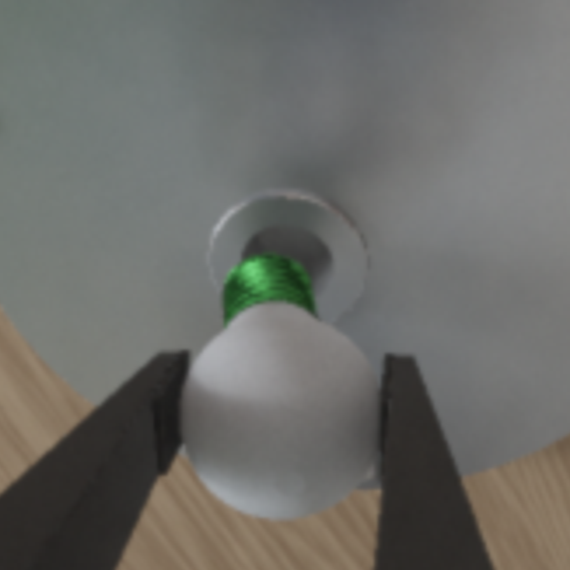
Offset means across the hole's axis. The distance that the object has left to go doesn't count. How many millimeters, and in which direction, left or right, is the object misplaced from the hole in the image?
2.6 mm, left
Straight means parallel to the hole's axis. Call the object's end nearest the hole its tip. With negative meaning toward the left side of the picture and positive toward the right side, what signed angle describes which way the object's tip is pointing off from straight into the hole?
-11°
